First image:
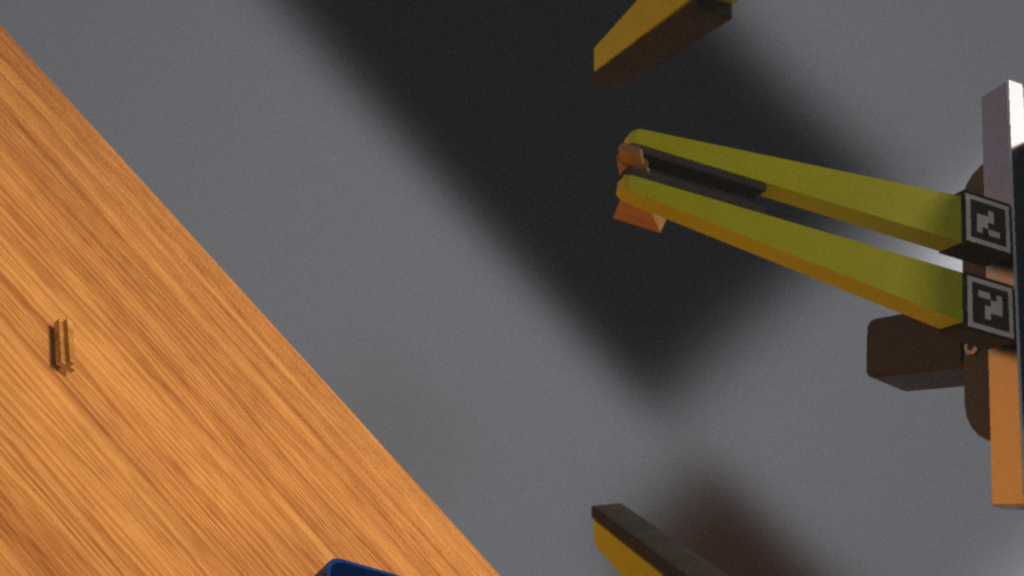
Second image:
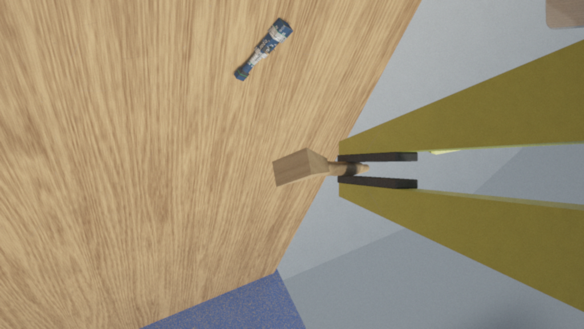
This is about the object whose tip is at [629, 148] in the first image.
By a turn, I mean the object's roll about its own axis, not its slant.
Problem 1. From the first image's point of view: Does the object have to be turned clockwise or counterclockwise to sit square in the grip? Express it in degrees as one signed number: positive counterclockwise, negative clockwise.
+16

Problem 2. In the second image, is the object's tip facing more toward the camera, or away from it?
Away

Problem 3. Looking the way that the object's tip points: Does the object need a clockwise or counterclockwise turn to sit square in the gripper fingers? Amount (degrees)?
Clockwise, 16°
